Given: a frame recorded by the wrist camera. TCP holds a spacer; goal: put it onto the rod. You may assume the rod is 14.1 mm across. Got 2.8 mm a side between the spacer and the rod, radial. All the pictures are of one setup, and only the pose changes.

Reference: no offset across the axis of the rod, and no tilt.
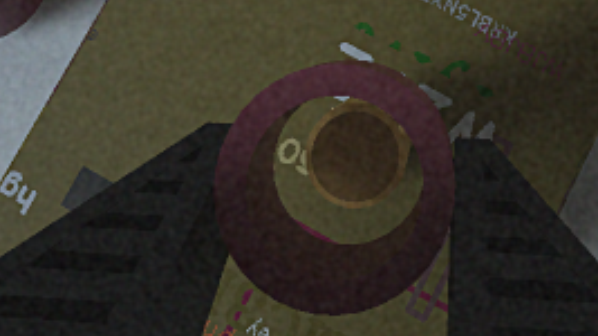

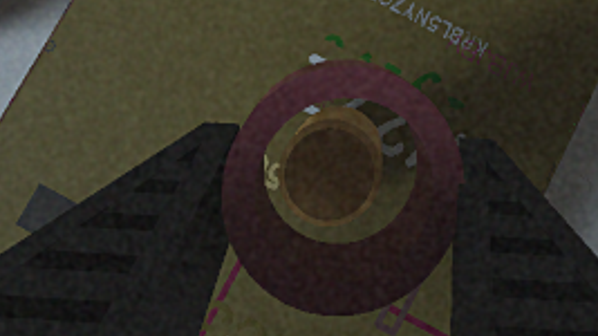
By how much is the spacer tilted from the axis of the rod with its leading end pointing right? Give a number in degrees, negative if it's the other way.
-5
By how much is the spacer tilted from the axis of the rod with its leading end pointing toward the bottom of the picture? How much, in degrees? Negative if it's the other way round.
-1
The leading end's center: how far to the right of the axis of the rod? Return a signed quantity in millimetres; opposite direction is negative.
2
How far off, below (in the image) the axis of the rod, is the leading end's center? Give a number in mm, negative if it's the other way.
-2

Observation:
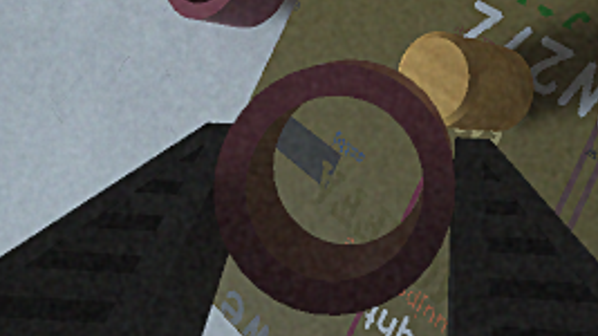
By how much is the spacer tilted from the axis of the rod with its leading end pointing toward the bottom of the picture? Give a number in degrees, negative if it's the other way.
-6
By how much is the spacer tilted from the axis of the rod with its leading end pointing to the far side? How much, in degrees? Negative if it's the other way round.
32
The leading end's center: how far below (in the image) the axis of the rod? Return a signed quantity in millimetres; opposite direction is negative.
12
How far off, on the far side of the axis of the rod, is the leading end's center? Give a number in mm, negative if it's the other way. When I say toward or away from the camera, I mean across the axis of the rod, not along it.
2

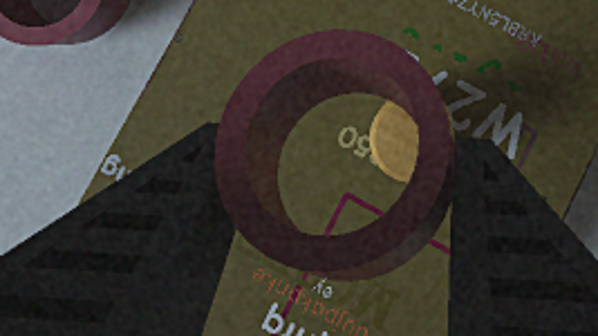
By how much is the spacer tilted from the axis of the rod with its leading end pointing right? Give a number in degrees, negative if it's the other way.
4
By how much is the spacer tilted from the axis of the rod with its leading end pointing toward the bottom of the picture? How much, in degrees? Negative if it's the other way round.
19
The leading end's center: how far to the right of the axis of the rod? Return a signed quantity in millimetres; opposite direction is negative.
-6
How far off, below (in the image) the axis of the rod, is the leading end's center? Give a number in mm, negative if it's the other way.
0

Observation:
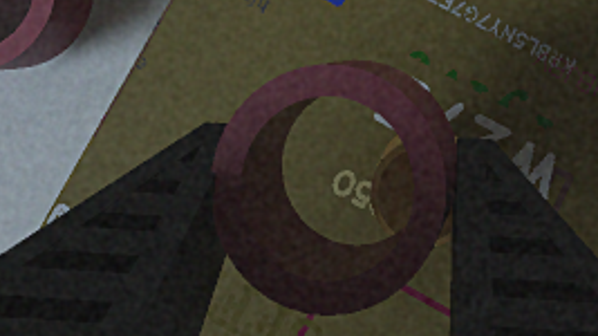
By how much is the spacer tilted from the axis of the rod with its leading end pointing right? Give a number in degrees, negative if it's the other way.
7
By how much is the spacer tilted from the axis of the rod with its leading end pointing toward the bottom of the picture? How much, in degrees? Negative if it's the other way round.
0
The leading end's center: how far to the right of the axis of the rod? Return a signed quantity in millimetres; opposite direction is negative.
-9
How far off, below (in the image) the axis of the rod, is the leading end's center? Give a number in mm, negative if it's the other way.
-5

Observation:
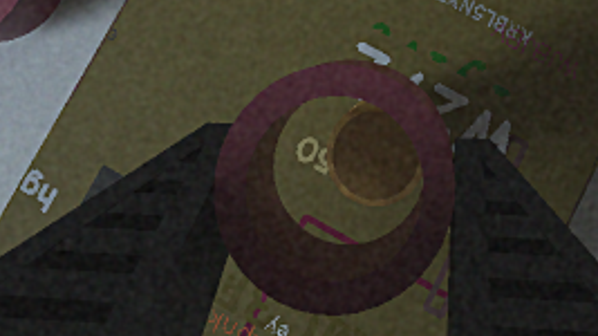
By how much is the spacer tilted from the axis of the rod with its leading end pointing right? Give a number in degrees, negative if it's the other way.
0
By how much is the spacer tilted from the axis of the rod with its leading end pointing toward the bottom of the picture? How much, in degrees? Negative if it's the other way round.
0
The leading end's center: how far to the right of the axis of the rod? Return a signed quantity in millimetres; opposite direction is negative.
-3
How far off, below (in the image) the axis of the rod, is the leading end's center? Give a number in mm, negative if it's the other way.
0

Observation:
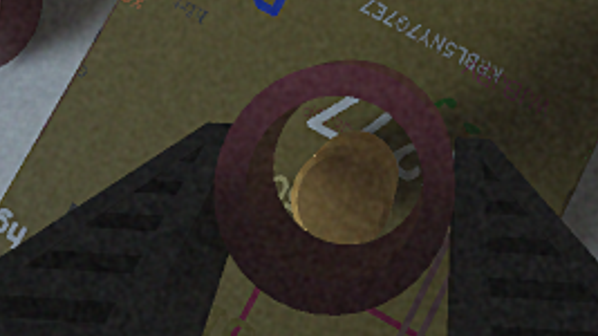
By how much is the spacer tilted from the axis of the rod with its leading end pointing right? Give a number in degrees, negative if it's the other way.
0
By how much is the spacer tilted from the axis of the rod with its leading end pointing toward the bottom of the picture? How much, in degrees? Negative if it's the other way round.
0
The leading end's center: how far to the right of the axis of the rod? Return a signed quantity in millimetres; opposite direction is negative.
2
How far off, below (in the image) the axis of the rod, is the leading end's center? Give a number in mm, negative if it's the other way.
-6

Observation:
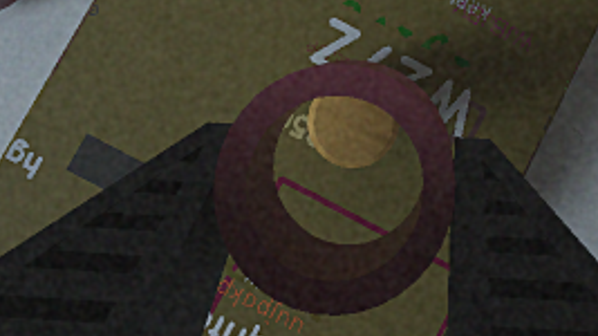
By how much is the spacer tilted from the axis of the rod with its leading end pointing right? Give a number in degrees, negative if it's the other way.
5
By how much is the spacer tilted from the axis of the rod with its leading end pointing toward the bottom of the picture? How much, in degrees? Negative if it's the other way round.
2
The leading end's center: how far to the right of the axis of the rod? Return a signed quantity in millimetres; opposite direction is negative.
0
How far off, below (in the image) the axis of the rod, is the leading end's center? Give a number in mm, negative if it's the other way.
3
